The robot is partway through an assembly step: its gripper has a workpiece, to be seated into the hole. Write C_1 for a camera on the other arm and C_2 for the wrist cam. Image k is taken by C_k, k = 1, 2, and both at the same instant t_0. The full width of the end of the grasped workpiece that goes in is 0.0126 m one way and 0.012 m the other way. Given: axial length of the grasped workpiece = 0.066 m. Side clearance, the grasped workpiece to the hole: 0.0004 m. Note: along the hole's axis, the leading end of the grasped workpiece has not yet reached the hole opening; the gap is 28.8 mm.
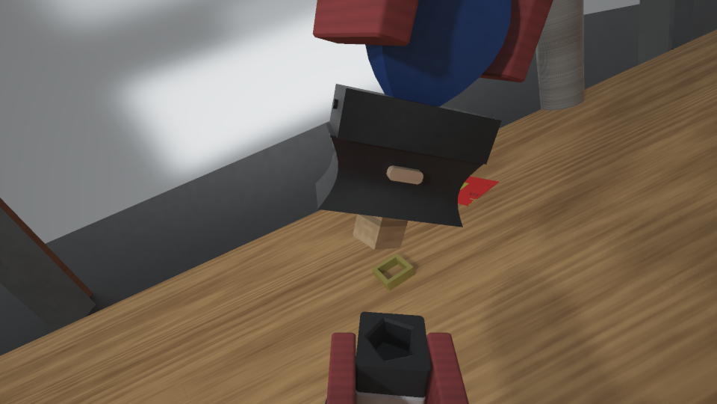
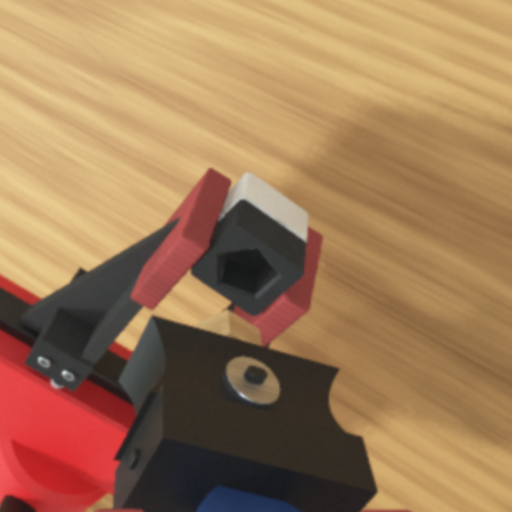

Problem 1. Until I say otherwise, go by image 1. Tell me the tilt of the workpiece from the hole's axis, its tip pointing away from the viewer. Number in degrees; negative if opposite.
-7
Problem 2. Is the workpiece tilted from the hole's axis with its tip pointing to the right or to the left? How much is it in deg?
10° left
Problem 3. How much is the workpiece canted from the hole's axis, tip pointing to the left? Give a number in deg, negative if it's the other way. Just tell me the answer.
10
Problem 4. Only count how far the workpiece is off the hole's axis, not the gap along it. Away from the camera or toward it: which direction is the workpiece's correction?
Toward the camera.
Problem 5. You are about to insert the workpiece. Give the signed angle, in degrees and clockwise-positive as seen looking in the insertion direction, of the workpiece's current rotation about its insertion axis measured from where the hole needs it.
-13°
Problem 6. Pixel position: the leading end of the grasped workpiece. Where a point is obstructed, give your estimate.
(377, 238)
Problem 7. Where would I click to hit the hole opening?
(392, 338)
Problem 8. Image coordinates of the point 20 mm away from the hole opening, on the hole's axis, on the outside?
(397, 283)
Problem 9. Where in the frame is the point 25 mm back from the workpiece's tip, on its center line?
(400, 144)
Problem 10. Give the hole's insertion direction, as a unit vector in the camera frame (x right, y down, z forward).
[-0.01, 0.90, 0.44]
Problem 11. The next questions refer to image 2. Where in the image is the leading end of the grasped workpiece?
(224, 334)
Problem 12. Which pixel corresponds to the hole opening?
(245, 272)
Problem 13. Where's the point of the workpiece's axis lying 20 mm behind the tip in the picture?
(232, 422)
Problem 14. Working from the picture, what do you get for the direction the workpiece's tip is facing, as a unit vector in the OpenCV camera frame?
[0.02, -0.54, 0.84]
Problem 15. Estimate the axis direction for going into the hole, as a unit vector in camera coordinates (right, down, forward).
[0.23, -0.53, 0.82]
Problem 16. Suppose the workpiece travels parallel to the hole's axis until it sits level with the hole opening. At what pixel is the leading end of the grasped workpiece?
(242, 242)
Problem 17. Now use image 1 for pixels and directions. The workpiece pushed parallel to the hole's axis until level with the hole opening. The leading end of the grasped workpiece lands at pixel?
(373, 319)
